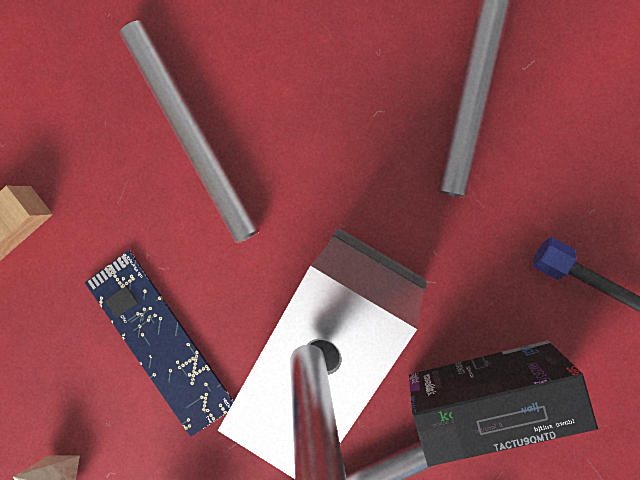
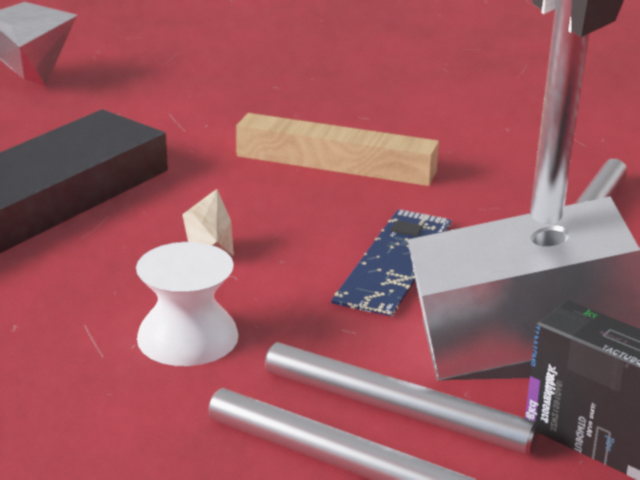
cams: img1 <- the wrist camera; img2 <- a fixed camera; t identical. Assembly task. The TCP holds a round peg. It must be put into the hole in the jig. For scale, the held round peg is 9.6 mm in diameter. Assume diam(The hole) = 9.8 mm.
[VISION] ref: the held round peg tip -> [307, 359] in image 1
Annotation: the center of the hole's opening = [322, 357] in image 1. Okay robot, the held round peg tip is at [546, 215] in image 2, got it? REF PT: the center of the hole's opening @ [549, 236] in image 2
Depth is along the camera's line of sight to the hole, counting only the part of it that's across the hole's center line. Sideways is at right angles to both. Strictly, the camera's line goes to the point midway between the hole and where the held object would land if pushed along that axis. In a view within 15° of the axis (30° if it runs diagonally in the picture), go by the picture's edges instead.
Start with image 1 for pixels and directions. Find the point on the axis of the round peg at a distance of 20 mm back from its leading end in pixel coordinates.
[311, 398]
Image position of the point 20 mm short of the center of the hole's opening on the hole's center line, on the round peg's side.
[303, 394]
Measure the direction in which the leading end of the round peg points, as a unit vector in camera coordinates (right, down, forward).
[-0.07, -0.26, 0.96]
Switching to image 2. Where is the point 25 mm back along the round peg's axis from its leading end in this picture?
[554, 151]
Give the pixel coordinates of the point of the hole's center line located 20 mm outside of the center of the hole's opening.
[541, 177]
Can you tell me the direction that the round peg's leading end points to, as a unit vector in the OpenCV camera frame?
[0.03, 0.71, 0.70]
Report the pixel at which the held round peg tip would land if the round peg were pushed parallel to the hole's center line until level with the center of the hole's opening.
[548, 230]
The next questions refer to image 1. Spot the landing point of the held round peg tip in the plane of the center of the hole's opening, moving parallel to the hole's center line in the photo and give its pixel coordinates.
[312, 350]
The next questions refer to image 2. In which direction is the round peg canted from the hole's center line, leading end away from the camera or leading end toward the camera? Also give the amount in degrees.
Away, 14°
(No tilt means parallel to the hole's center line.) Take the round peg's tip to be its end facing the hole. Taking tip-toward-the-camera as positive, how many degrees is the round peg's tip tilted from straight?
-14 degrees
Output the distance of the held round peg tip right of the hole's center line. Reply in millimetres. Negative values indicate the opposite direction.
0
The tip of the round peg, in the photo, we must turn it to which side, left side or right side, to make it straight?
right
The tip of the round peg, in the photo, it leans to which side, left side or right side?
left
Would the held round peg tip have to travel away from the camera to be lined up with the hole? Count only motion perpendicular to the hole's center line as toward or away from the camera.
No
